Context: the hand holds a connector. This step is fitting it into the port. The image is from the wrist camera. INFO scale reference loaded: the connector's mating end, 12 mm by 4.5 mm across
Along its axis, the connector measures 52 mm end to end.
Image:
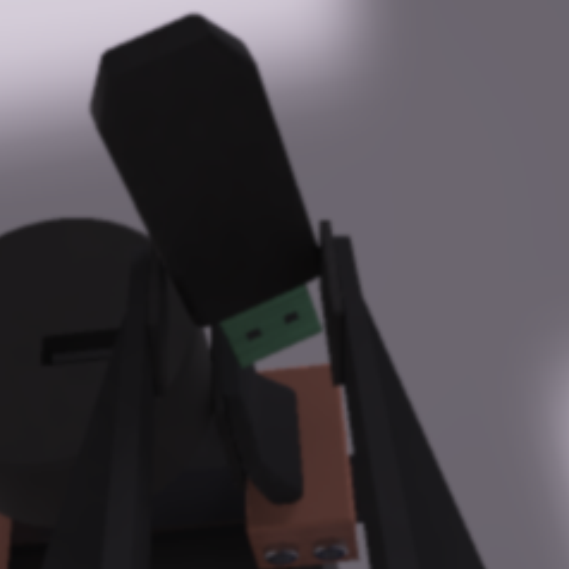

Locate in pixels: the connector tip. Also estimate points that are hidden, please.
(277, 339)
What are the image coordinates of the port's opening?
(85, 346)
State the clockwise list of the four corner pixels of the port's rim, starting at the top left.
(42, 336), (130, 326), (129, 357), (40, 366)
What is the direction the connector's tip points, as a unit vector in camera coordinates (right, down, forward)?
[0.25, 0.65, 0.72]
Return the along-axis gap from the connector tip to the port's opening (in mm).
1
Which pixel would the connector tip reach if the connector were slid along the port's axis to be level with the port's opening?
(278, 344)
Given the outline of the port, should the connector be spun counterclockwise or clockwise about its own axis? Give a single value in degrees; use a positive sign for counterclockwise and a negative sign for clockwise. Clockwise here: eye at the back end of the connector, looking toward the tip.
-18
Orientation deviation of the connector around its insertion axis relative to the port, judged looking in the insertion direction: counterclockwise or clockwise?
counterclockwise
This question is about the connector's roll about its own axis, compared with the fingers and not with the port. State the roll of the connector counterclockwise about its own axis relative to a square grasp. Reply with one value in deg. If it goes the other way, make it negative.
17
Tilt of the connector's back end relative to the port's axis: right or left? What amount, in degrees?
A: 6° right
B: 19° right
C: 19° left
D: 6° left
D
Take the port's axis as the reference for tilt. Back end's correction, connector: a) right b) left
a
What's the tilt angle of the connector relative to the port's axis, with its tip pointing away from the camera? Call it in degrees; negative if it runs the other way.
-7
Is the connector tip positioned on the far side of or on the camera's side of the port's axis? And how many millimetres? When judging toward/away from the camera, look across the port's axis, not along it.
10 mm to the camera's side
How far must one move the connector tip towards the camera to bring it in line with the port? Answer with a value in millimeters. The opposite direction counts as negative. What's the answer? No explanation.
-10
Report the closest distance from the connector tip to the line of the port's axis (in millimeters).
27
